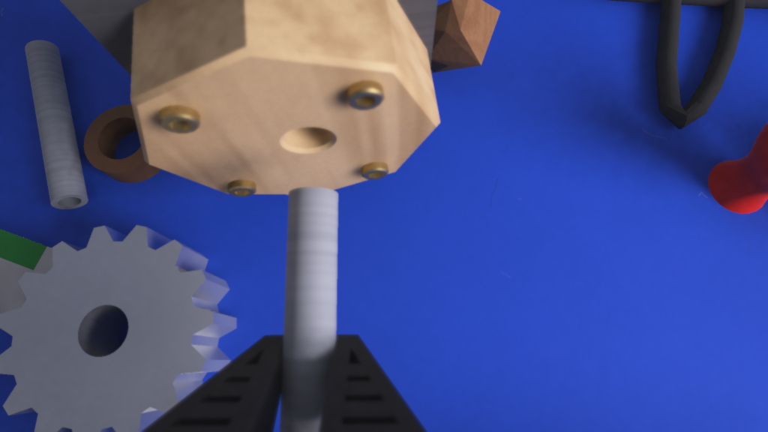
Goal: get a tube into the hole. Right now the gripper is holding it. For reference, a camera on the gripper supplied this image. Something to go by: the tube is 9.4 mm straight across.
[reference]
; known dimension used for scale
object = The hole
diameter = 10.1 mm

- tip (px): x=313, y=193
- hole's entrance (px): x=308, y=141
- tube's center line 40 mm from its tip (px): x=307, y=416
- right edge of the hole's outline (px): x=332, y=139
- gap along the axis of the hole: 13 mm
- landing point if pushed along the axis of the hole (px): x=308, y=133
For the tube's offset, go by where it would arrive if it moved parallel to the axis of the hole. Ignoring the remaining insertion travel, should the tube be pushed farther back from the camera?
Yes.
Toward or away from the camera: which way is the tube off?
Toward the camera
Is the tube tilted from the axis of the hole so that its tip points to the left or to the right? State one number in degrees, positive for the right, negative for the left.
6
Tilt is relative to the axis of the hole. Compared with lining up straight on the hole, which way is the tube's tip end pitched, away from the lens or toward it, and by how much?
Toward the lens, 6°
